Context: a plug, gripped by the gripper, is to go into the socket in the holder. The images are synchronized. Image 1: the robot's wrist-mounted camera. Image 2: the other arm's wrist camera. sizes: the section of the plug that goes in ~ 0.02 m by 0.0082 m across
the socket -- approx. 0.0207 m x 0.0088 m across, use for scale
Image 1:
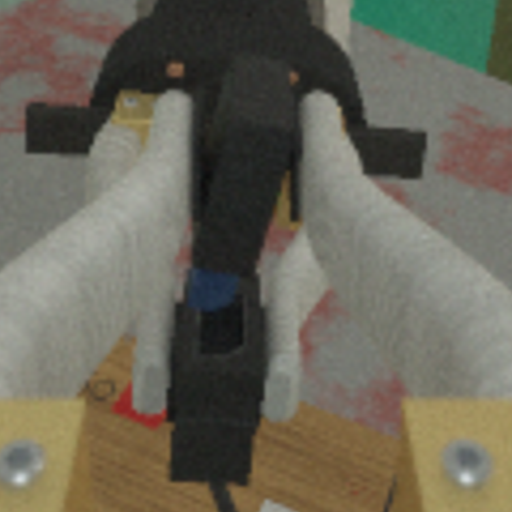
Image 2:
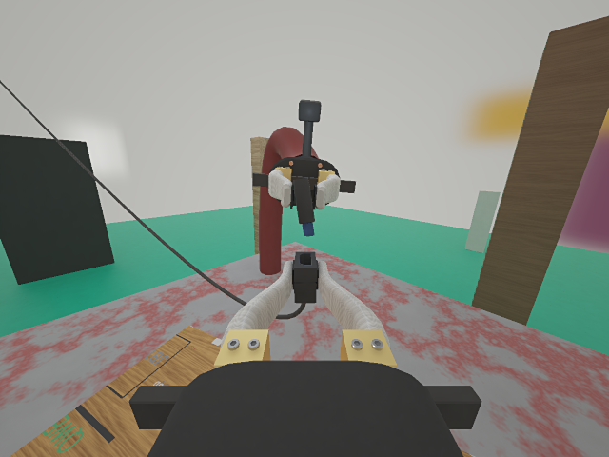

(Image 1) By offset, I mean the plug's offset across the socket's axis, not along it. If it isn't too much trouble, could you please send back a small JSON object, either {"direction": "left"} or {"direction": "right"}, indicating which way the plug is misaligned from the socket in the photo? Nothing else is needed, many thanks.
{"direction": "left"}

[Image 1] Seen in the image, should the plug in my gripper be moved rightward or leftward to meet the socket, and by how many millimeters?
Rightward, 3 mm

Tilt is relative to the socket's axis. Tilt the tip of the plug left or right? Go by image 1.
Right

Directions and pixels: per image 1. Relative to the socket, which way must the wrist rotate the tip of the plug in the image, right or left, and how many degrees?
Right, 9 degrees

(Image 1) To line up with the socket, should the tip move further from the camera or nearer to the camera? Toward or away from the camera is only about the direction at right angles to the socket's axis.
Further

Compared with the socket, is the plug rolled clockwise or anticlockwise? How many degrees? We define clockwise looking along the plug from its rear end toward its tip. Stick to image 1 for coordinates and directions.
0°

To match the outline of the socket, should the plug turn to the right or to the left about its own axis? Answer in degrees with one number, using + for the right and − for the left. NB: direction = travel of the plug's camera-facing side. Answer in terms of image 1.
0

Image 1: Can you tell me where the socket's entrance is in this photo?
(221, 318)

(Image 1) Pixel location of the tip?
(211, 271)

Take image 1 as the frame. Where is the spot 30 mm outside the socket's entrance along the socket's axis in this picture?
(232, 196)

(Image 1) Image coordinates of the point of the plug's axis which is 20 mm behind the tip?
(235, 189)

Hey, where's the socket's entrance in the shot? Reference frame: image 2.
(305, 258)

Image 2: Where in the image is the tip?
(309, 233)

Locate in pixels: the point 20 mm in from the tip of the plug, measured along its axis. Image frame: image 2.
(305, 208)

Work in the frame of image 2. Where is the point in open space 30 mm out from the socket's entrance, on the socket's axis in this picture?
(305, 221)

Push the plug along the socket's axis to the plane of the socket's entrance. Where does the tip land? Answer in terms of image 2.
(308, 254)

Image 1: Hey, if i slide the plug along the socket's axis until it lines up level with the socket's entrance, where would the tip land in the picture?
(205, 347)

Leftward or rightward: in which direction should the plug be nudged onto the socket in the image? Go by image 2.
Leftward

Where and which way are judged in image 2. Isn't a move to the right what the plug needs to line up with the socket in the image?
No
